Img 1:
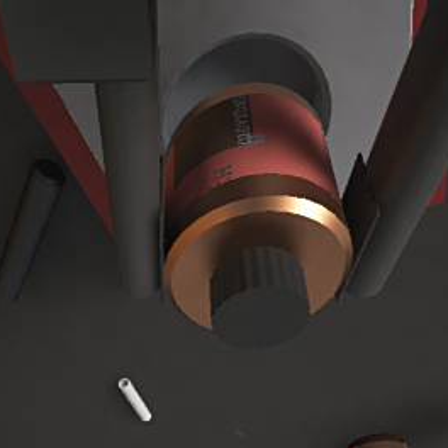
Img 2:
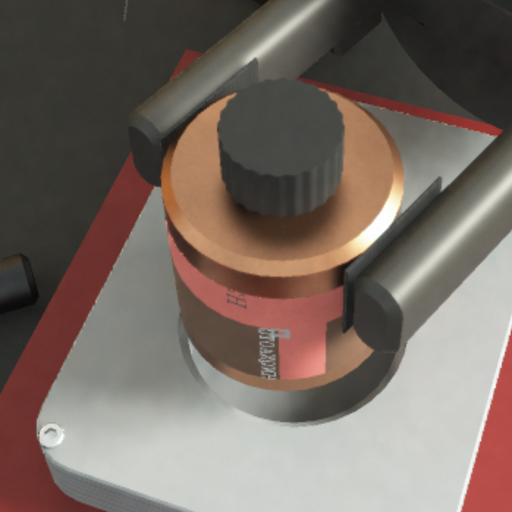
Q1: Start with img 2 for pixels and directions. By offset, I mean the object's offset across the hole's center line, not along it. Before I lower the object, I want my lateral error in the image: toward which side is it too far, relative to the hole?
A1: The left.
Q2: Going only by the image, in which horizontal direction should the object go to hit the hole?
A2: Rightward
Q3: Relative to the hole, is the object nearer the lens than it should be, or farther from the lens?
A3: Nearer
